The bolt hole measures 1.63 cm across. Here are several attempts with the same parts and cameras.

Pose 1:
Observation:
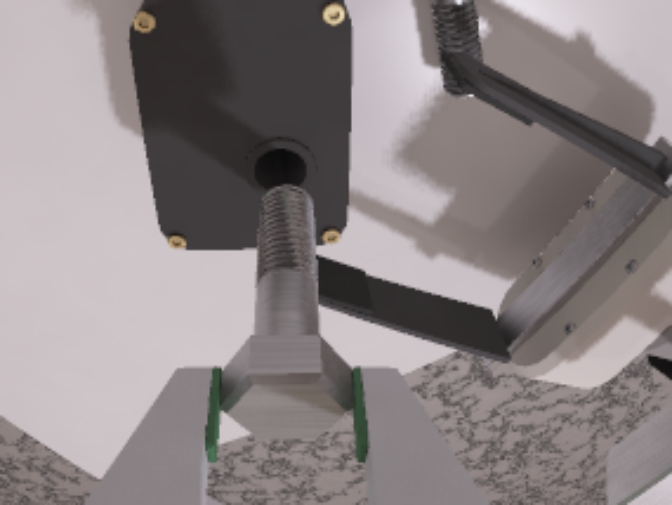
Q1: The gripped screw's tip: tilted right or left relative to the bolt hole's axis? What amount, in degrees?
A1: Right, 1.9°
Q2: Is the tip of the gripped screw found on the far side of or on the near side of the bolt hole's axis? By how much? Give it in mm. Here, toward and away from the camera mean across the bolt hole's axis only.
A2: Far side, 5 mm
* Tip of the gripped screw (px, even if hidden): (286, 204)
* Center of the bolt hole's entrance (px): (280, 171)
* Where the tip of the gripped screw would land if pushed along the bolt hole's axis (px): (285, 183)

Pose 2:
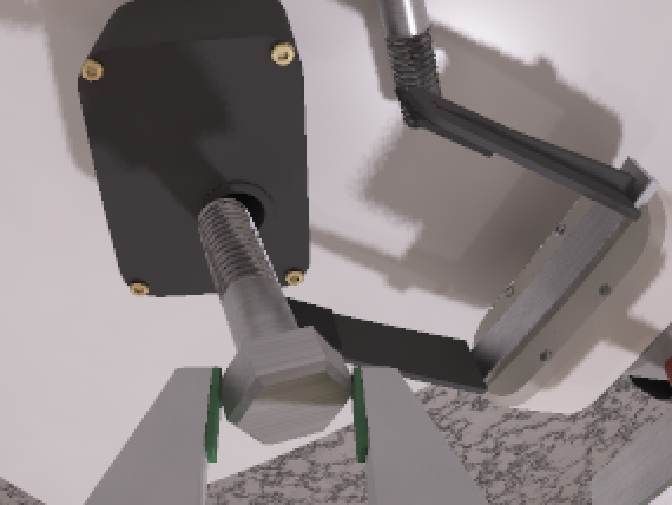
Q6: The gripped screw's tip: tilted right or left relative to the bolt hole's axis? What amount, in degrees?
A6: Left, 11.6°
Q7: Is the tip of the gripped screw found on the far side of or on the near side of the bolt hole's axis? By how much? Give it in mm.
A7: Near side, 1 mm
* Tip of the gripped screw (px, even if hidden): (222, 219)
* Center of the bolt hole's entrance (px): (238, 214)
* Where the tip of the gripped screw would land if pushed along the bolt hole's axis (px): (222, 213)

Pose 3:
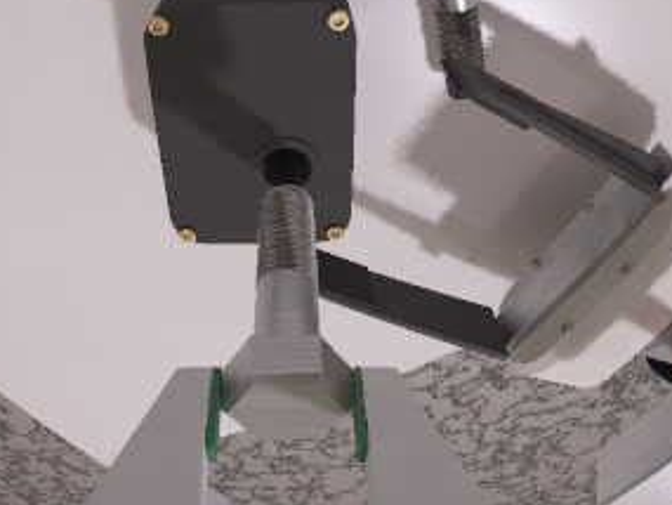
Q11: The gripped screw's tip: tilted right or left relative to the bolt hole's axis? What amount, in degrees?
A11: 0.0°
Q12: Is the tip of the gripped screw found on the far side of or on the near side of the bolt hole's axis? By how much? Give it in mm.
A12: 0 mm
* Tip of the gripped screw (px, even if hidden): (286, 204)
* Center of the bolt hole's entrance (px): (286, 169)
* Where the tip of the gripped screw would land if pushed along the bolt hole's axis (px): (286, 169)

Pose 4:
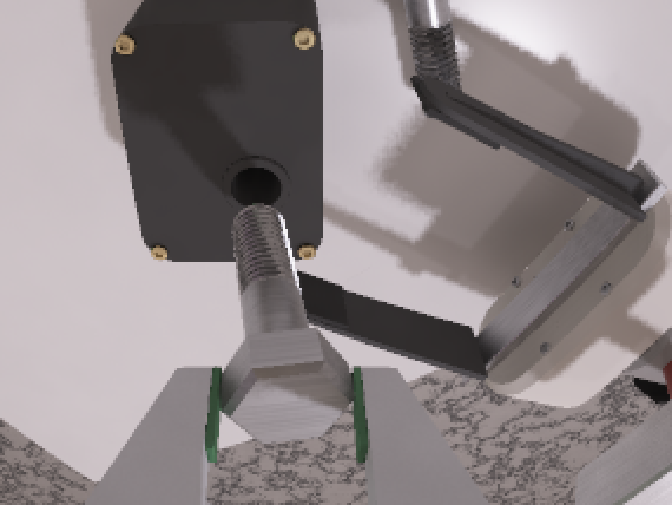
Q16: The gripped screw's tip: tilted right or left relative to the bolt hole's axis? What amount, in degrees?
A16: Left, 7.1°
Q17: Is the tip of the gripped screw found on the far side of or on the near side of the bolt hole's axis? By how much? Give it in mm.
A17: Far side, 3 mm
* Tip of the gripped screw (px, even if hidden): (258, 224)
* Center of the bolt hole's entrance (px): (256, 188)
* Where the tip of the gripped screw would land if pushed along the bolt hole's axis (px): (259, 195)

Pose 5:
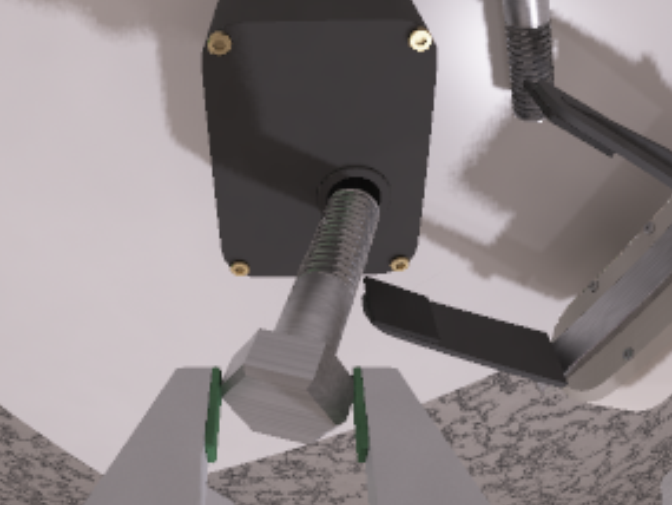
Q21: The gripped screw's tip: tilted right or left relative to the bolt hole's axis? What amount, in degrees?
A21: Right, 17.1°
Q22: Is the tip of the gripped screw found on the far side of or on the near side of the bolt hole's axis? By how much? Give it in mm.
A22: Far side, 2 mm
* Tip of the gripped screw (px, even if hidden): (354, 208)
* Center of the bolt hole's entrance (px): (353, 199)
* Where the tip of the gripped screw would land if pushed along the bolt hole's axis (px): (353, 204)

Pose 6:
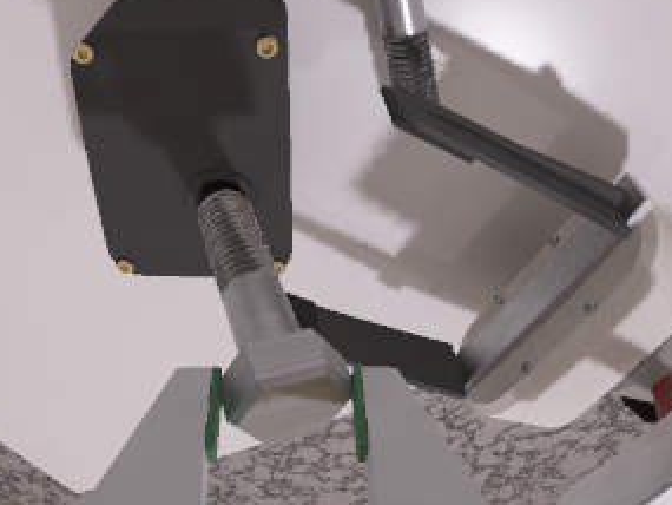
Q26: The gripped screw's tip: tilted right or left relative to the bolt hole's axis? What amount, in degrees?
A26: Left, 16.3°
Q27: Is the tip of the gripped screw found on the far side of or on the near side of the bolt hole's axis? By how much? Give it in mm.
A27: Near side, 3 mm
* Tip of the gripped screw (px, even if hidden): (223, 210)
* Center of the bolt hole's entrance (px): (221, 201)
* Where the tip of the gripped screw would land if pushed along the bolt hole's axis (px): (225, 193)

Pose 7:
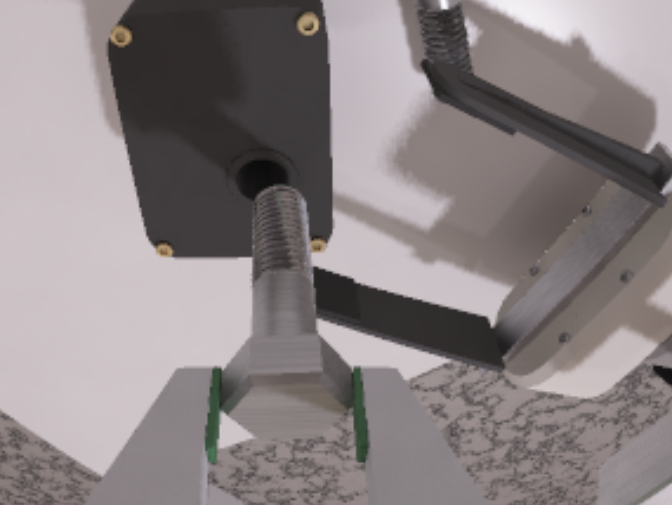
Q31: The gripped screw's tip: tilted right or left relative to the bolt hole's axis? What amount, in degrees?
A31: Left, 1.8°
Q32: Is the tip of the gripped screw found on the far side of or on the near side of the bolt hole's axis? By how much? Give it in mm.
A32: Far side, 2 mm
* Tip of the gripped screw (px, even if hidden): (279, 205)
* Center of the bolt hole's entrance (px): (262, 181)
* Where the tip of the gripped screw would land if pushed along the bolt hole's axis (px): (280, 186)

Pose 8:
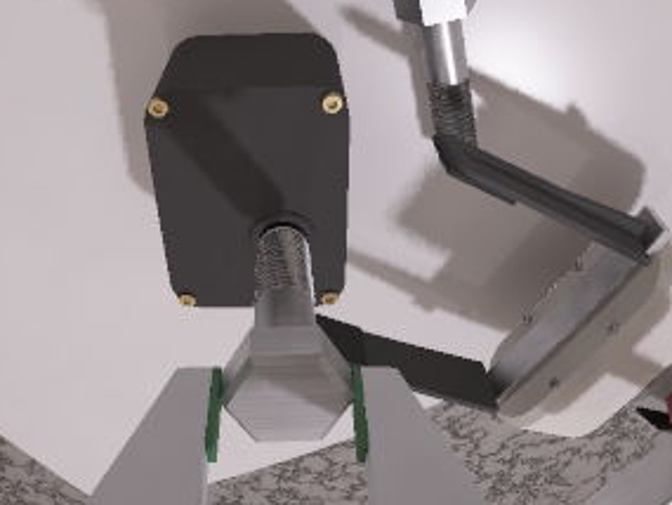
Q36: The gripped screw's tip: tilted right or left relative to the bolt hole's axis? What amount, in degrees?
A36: Left, 0.7°
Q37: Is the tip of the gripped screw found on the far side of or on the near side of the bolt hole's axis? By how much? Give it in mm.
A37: Near side, 8 mm
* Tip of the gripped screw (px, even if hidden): (283, 248)
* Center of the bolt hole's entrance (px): (282, 240)
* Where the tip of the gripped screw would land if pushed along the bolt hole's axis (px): (283, 222)
